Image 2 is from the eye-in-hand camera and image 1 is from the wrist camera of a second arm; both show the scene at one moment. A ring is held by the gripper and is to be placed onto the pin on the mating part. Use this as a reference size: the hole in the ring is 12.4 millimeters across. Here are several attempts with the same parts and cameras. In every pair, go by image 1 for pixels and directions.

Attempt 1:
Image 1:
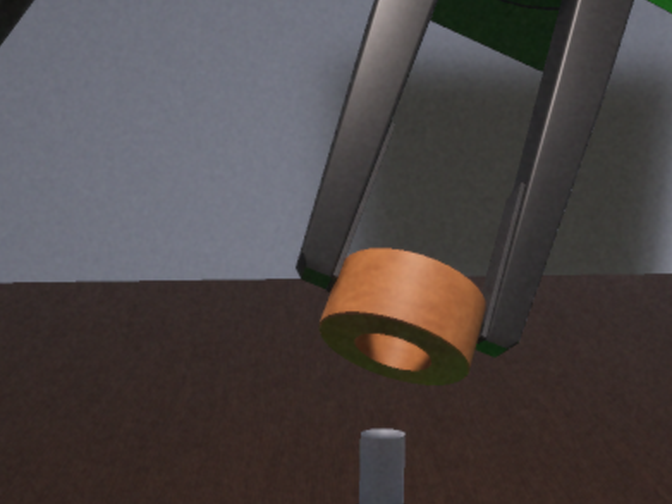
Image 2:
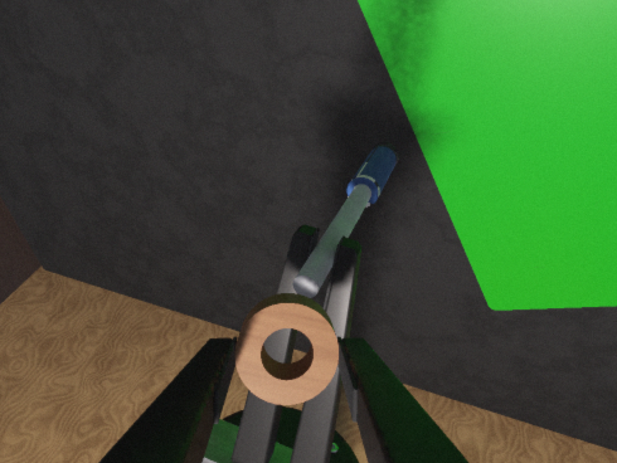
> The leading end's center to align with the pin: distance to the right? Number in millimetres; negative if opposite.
-1
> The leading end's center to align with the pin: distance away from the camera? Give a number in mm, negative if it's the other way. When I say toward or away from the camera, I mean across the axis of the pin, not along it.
+7
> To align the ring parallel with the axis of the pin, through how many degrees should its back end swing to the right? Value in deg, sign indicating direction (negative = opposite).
-15
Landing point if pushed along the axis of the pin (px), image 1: (390, 443)
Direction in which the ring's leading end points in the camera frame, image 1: [-0.26, 0.87, -0.42]
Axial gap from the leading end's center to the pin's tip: 14 mm

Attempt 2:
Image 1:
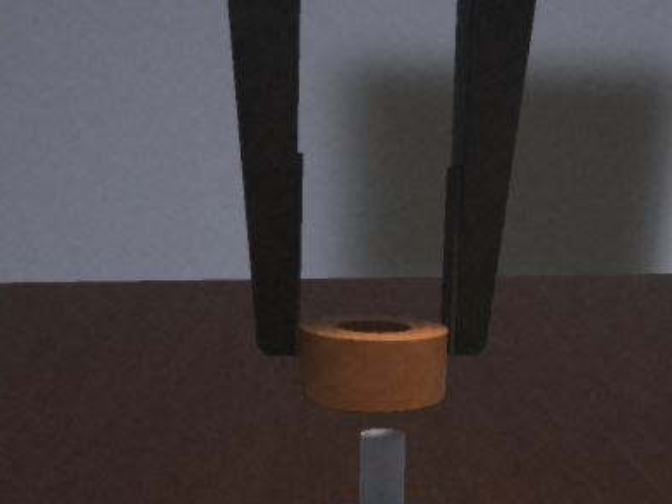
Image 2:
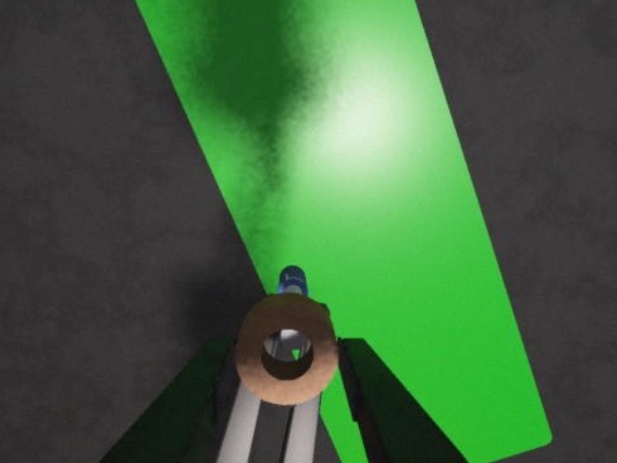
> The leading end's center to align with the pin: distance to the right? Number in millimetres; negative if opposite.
+2
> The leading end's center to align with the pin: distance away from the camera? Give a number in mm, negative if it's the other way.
-1
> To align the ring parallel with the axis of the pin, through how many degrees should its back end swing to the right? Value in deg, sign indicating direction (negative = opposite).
-1
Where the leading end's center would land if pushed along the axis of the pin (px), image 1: (370, 432)
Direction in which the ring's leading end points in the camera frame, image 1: [-0.04, 0.99, 0.15]
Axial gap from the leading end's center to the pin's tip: 7 mm

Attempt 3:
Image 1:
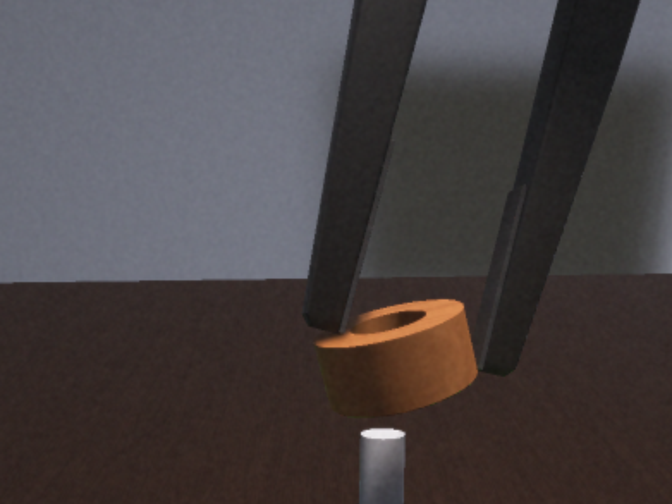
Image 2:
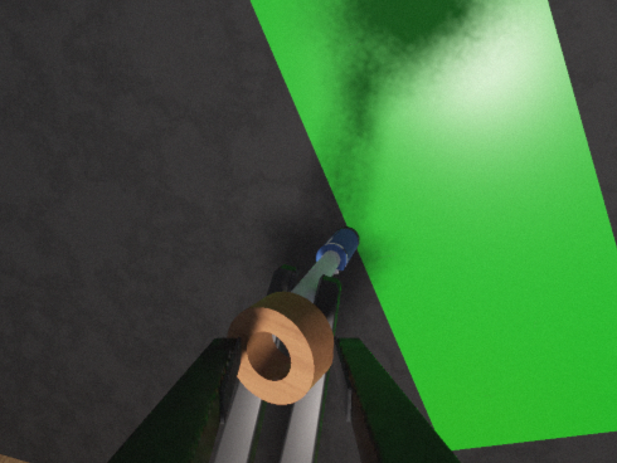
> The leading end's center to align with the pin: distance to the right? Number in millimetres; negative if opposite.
-3
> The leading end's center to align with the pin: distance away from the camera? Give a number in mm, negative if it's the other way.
+2
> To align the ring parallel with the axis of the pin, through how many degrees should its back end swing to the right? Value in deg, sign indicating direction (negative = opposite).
+15
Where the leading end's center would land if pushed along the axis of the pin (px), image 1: (403, 437)
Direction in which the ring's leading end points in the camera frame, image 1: [0.22, 0.95, 0.22]
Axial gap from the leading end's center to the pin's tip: 8 mm

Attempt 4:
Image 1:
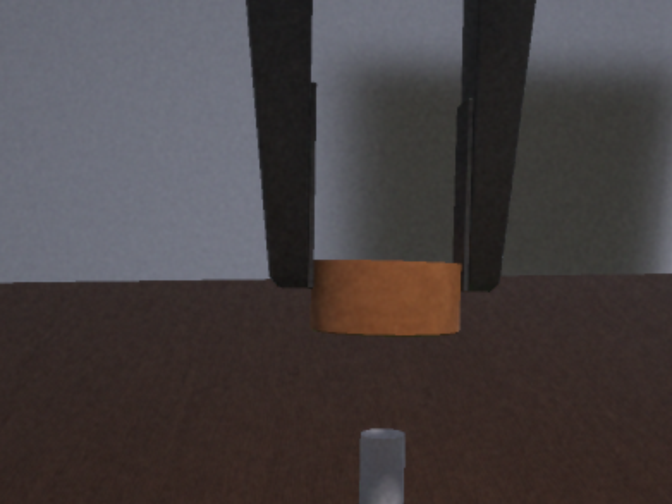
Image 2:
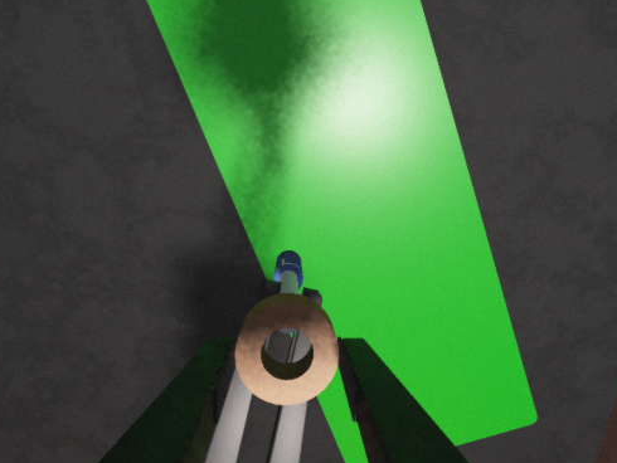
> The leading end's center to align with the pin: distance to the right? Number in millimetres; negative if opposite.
0
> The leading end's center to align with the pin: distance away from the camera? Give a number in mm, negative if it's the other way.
0
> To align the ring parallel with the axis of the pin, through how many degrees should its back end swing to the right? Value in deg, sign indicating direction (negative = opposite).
0
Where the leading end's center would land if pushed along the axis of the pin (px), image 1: (382, 433)
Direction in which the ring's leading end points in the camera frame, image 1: [-0.03, 1.00, 0.06]
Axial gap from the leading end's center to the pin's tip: 17 mm

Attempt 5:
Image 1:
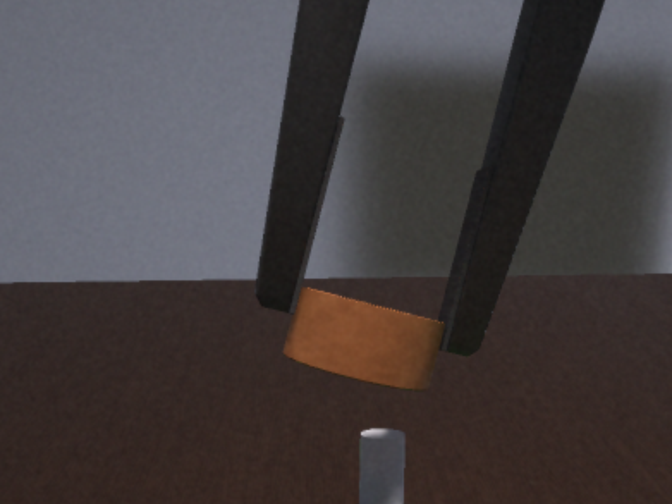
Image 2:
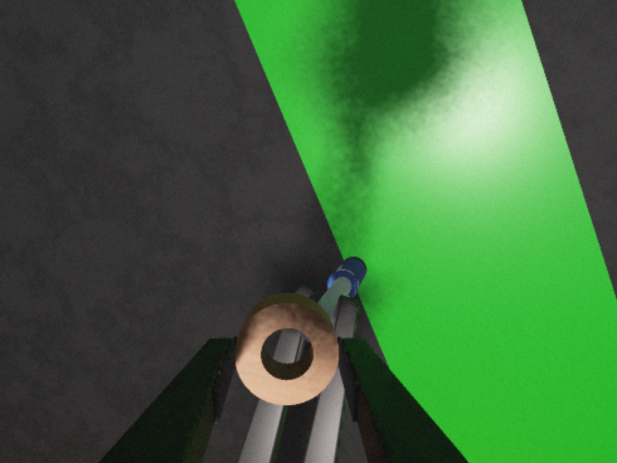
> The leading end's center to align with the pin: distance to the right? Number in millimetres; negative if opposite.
+5
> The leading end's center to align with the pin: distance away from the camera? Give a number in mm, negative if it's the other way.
+1
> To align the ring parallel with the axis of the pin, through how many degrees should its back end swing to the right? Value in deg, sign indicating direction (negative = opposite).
-13
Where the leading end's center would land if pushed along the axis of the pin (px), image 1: (354, 434)
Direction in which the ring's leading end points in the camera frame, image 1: [-0.25, 0.97, 0.01]
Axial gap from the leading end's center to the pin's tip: 10 mm

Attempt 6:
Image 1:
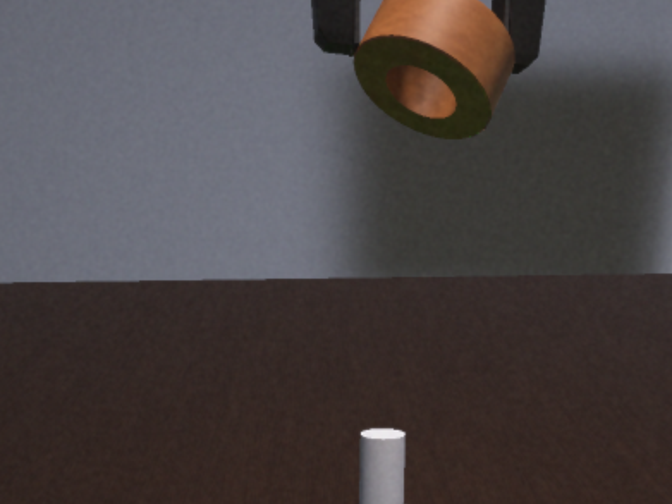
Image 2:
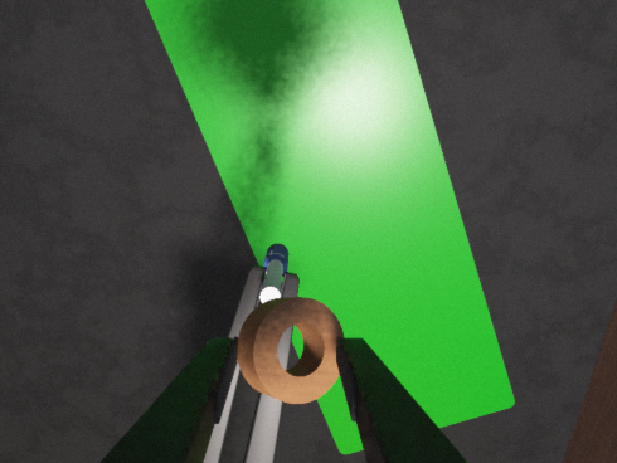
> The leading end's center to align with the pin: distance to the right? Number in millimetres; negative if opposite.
-5
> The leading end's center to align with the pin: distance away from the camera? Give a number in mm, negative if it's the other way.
-2
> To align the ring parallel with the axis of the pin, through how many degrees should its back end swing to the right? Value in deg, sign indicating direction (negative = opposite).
-22
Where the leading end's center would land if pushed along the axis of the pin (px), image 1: (412, 432)
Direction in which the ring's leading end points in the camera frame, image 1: [-0.38, 0.88, -0.27]
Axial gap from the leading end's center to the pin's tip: 56 mm
